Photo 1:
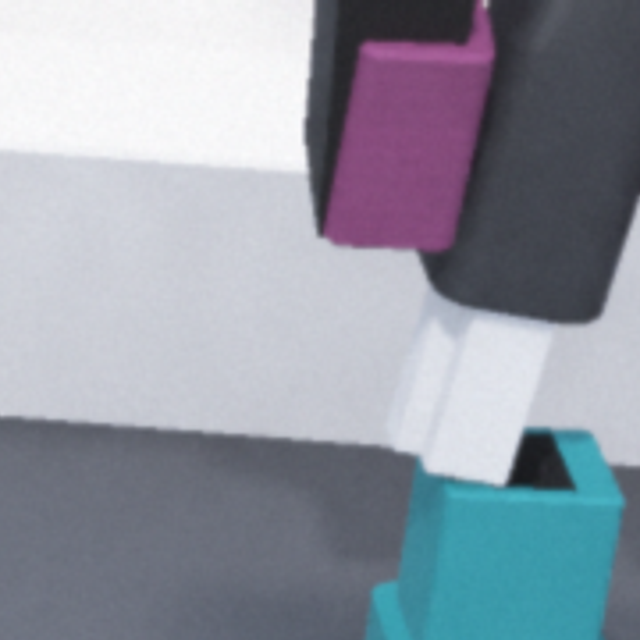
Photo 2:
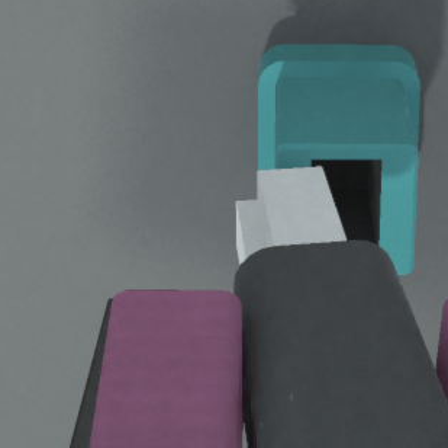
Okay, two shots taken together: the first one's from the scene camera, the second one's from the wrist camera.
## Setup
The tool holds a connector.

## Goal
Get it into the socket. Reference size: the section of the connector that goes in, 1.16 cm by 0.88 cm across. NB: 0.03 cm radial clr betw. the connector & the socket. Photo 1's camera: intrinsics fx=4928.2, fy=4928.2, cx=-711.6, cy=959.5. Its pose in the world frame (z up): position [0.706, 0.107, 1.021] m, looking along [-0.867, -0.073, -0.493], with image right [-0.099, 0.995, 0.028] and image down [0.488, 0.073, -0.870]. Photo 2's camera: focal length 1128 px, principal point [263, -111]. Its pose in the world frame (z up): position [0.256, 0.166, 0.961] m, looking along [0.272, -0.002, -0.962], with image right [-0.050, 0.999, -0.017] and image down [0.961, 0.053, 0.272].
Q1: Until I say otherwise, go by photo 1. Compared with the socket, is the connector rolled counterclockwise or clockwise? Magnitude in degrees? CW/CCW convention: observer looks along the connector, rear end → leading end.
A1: 0 degrees
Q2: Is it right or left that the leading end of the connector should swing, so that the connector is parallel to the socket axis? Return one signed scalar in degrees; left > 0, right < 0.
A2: -8
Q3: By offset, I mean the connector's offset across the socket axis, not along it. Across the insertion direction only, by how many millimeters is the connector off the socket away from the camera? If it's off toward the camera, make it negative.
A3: -2 mm
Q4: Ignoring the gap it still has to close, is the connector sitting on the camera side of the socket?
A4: Yes
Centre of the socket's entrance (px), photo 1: [522, 459]
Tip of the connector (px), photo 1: [453, 451]
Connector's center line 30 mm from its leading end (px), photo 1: [559, 114]
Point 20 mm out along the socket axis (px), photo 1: [559, 234]
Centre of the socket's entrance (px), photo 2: [345, 212]
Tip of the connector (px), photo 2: [288, 217]
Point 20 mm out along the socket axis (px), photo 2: [357, 339]
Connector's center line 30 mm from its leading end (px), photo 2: [344, 431]
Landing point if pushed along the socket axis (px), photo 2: [288, 214]
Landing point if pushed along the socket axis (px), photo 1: [452, 458]
